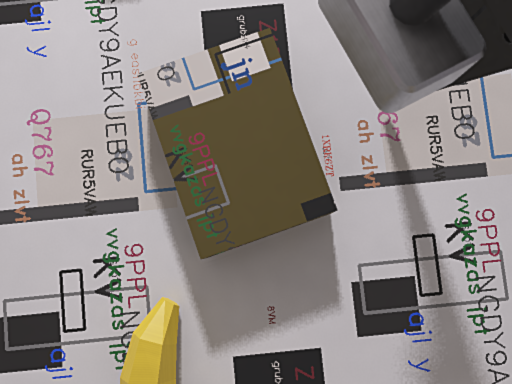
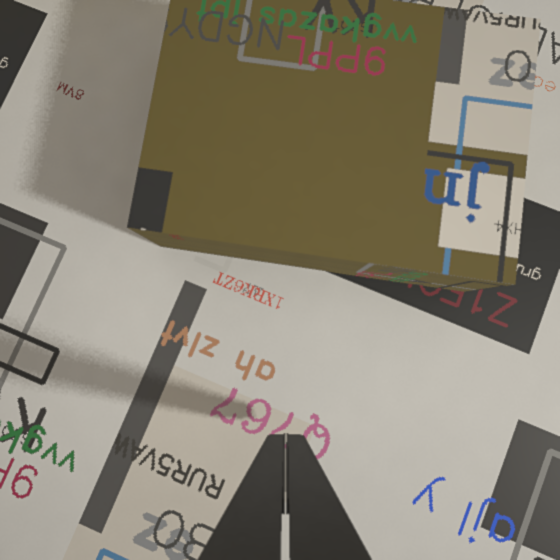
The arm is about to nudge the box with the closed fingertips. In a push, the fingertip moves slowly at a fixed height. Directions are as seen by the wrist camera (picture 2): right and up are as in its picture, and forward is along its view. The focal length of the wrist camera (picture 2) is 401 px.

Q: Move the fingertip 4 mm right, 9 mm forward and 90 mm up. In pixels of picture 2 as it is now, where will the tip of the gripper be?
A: [297, 158]

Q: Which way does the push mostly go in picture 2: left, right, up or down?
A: up

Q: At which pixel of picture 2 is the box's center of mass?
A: [331, 144]

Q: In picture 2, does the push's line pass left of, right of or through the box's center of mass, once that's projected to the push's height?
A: Left of it

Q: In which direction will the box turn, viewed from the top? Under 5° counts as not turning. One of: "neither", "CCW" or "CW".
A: CW

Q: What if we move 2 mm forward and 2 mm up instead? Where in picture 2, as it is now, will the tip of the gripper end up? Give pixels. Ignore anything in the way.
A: [285, 430]
